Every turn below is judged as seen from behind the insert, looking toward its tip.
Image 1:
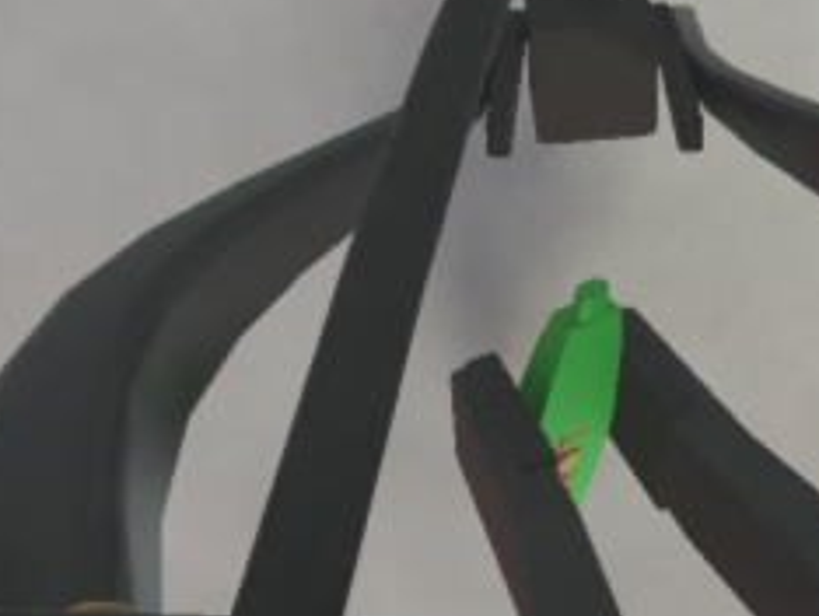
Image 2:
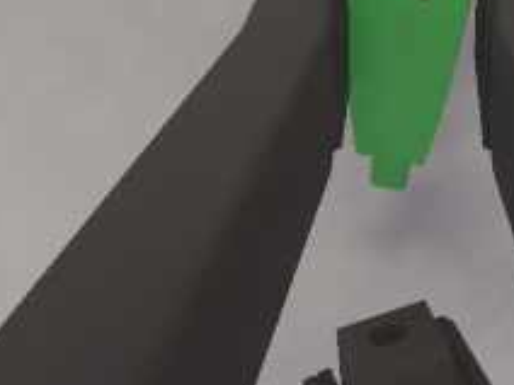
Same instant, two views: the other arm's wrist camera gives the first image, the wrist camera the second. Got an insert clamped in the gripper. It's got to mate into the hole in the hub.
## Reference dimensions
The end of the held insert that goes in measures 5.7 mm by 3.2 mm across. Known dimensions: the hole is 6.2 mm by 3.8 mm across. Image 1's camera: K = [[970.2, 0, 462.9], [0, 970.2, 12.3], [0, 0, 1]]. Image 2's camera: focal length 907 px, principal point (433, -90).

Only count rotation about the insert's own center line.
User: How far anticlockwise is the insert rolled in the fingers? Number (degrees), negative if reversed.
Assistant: -8
